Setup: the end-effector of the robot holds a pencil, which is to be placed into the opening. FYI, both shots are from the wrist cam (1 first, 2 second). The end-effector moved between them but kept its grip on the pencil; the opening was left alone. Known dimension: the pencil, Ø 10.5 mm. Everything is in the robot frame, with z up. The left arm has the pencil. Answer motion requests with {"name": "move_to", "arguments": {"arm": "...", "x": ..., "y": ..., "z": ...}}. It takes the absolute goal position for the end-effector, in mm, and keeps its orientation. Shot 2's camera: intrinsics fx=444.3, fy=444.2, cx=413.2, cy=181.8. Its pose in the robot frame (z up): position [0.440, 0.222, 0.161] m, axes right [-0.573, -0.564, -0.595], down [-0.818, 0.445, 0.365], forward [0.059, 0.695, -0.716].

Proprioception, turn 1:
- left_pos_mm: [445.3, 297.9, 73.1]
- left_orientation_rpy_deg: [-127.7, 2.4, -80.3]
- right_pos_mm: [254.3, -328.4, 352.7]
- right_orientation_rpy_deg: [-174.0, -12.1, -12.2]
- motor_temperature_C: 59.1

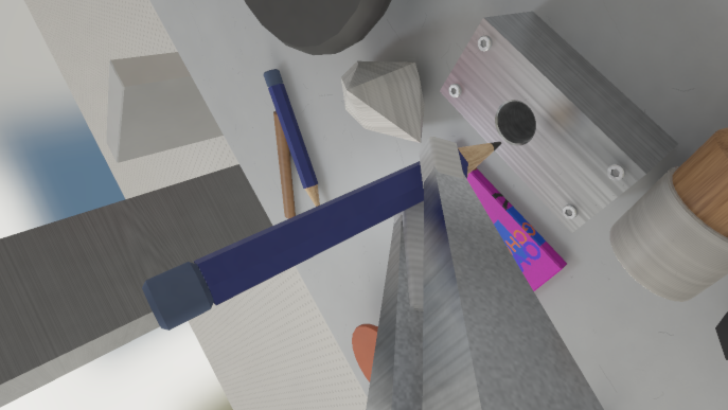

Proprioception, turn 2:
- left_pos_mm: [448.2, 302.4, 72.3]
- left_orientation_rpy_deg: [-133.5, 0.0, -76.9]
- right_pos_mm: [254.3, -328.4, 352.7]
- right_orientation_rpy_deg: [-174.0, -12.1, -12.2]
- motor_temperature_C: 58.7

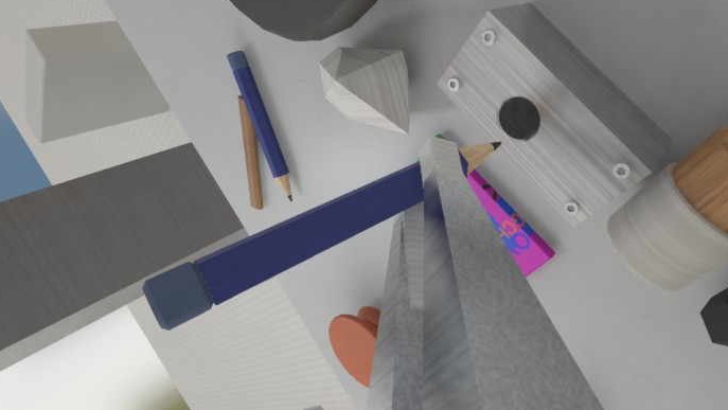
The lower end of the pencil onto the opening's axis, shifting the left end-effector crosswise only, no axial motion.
{"name": "move_to", "arguments": {"arm": "left", "x": 451.4, "y": 300.8, "z": 72.3}}

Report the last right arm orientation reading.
[-174.0, -12.1, -12.2]
